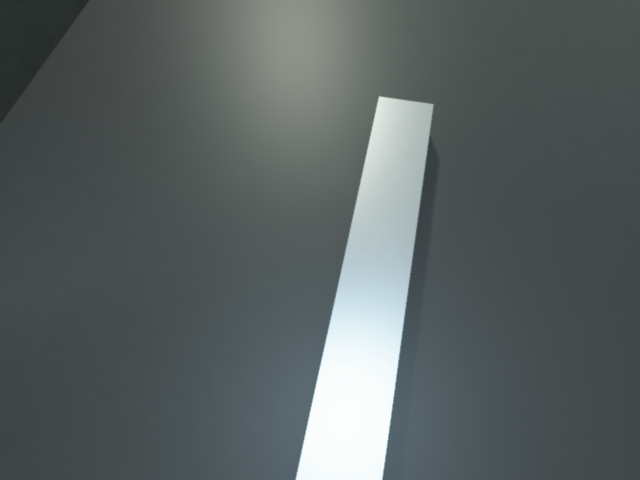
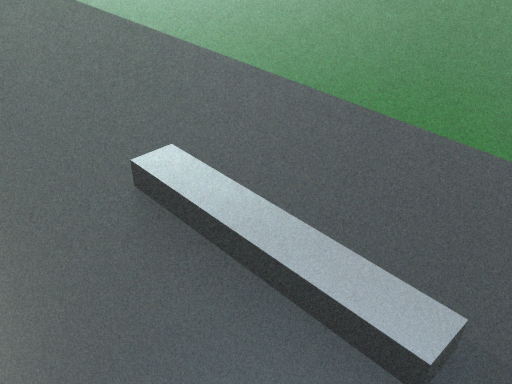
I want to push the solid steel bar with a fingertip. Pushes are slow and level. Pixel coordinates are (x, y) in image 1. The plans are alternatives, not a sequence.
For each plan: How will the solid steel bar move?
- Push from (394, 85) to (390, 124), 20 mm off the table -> It slides along with almost no turn.
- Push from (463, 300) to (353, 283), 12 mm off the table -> It slides, and turns clockwise by about 20° (seen from above).
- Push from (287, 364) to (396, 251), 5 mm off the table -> It slides, and turns counterclockwise by about 15° (seen from above).
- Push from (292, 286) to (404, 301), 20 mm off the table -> It slides, and turns counterclockwise by about 20° (seen from above).
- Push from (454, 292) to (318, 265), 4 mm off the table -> It slides, and turns clockwise by about 25° (seen from above).
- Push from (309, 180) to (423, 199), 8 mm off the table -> It slides, and turns clockwise by about 20° (seen from above).
